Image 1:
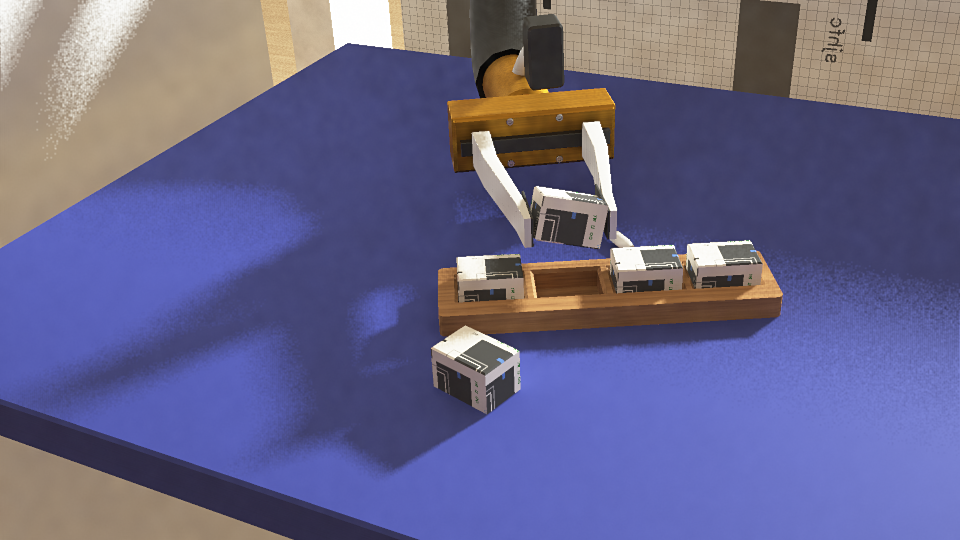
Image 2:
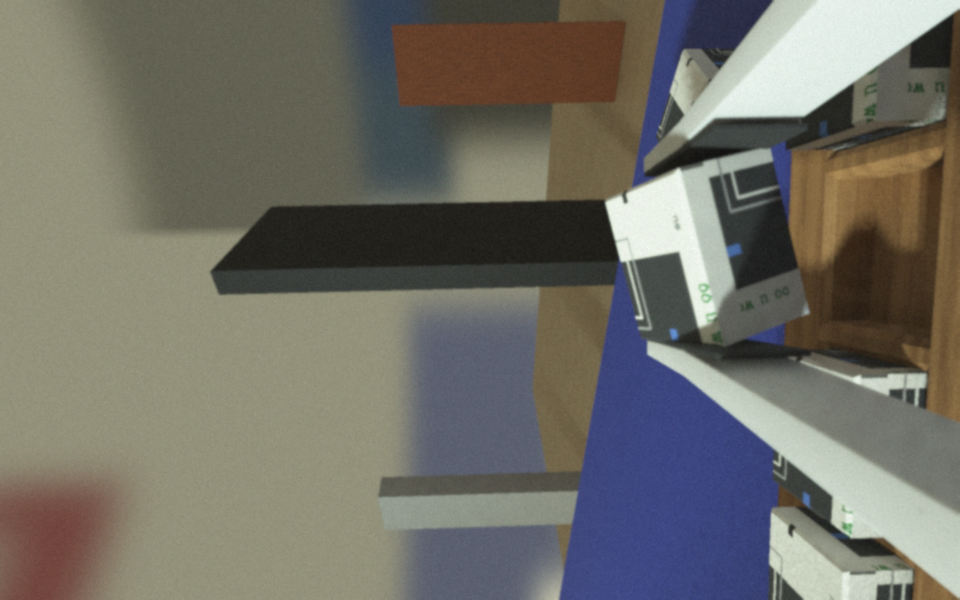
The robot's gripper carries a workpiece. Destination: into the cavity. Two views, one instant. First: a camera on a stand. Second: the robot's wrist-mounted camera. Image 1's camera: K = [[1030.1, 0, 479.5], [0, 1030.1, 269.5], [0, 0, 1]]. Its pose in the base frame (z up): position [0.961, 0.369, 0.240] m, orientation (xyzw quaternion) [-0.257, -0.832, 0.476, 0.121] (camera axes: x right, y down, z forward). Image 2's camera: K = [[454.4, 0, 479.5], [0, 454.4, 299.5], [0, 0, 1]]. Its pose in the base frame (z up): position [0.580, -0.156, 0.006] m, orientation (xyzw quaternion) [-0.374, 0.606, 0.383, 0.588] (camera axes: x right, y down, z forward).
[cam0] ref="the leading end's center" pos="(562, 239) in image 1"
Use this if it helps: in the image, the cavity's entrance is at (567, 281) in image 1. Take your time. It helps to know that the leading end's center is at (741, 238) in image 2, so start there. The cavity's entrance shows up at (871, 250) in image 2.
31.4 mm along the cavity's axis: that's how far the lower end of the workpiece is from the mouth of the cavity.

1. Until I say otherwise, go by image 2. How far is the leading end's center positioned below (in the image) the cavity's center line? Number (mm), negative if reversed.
-4

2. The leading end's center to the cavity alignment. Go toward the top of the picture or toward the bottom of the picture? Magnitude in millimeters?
4 mm down

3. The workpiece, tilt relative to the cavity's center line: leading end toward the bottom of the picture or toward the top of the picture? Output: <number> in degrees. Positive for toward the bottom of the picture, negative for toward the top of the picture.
-13

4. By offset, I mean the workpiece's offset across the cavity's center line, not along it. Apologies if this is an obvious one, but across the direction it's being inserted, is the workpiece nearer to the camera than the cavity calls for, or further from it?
further

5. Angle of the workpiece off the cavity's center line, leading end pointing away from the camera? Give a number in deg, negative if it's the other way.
18

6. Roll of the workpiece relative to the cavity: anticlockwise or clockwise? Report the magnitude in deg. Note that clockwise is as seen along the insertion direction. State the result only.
4° anticlockwise
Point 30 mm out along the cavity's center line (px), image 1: (567, 238)
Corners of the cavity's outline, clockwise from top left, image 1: (533, 271), (597, 267), (603, 292), (537, 296)
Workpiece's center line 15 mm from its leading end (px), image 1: (567, 215)
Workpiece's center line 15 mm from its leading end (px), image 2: (695, 253)
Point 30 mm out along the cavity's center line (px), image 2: (753, 253)
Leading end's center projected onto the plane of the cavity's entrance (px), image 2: (861, 236)
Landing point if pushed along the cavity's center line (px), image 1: (562, 284)

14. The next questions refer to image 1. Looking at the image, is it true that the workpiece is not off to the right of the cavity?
Yes

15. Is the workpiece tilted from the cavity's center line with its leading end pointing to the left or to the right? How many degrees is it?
11° left

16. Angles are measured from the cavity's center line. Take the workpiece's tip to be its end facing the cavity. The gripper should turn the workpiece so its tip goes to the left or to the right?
So the tip goes to the right.

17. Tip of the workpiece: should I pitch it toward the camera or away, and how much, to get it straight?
Away, 19°

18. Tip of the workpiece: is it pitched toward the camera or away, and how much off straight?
Toward, 19°
